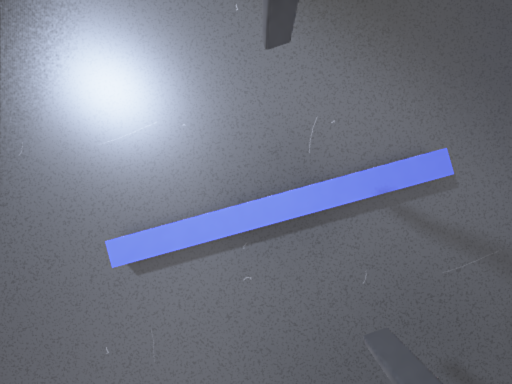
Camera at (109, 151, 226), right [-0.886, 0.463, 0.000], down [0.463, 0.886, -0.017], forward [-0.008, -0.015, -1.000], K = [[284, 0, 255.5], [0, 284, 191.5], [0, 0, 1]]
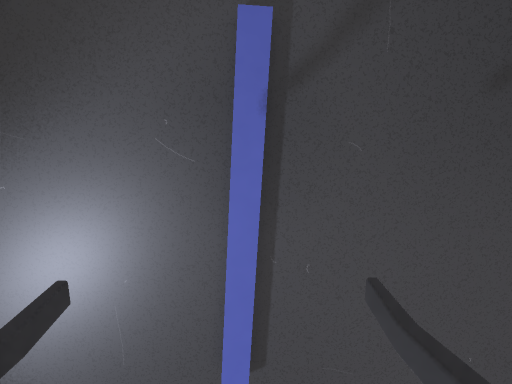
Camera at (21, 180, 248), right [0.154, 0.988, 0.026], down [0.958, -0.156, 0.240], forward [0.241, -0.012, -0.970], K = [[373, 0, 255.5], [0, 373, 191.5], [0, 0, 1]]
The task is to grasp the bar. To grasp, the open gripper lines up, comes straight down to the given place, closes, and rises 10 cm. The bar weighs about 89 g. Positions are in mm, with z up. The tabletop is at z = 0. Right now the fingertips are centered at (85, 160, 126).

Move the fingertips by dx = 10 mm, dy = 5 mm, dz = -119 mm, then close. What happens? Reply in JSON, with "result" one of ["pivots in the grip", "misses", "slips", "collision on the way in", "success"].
{"result": "success"}

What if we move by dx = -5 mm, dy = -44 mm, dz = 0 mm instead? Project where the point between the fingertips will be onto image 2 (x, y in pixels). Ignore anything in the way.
(93, 298)

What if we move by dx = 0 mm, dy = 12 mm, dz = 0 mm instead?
(252, 286)

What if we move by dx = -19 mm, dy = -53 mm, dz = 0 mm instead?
(59, 266)

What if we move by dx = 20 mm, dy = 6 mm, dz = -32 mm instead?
(244, 293)
